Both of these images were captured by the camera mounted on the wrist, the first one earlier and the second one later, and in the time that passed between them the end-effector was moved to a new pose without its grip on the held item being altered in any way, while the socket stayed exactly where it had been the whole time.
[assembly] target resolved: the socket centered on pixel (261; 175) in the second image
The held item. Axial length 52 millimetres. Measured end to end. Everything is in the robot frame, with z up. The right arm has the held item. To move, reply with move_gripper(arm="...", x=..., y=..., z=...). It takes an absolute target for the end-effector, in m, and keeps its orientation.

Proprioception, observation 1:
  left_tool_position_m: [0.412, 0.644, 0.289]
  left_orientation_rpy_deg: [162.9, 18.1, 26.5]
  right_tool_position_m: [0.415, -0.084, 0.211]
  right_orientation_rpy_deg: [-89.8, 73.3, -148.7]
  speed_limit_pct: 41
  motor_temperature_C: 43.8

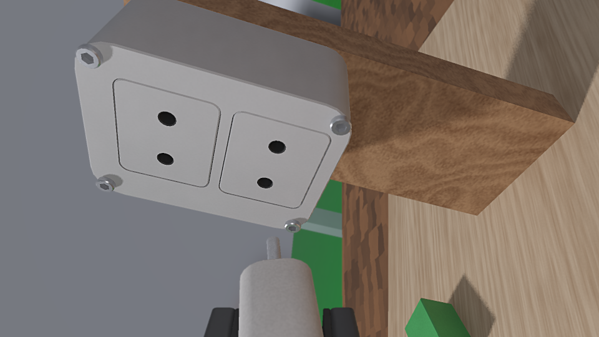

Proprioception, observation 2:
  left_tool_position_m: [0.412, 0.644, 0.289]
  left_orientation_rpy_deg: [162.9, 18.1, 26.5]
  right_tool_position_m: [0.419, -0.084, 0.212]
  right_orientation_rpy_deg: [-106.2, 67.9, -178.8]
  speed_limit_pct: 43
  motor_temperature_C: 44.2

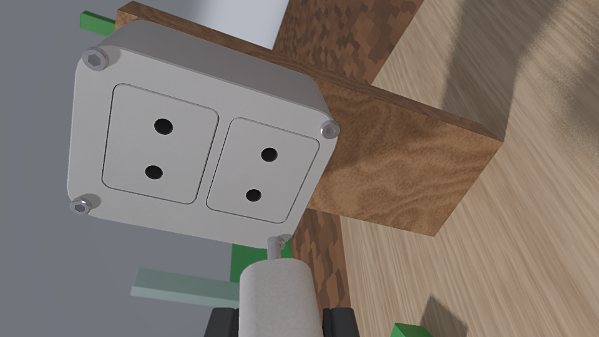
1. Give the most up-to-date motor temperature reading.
44.2 C
